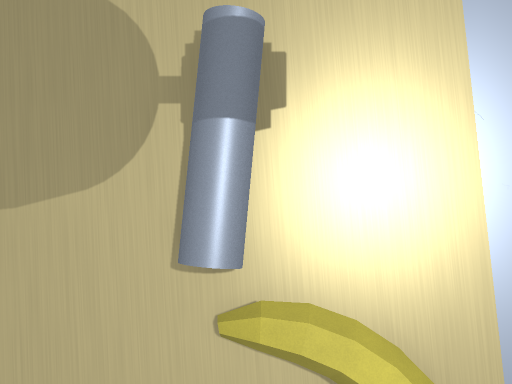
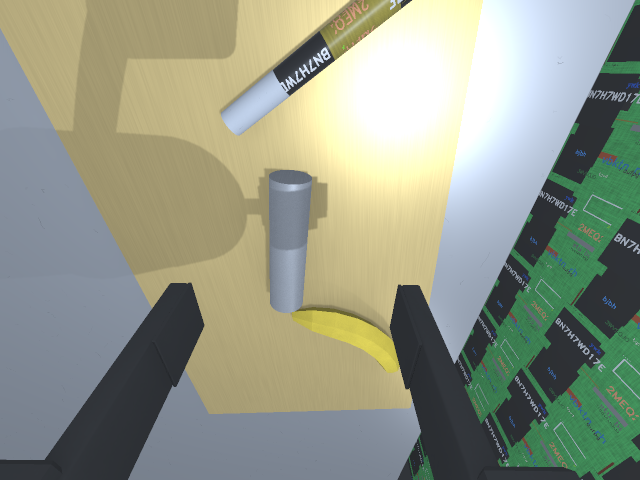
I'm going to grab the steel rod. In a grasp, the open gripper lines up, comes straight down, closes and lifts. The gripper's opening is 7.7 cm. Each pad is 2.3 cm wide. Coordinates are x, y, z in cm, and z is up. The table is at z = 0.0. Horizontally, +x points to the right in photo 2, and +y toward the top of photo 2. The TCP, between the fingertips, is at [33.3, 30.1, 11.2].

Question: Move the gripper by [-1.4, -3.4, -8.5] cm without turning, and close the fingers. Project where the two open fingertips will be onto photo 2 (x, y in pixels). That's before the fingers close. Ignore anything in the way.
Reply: [235, 253] and [342, 254]

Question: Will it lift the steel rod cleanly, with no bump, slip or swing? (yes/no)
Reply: no
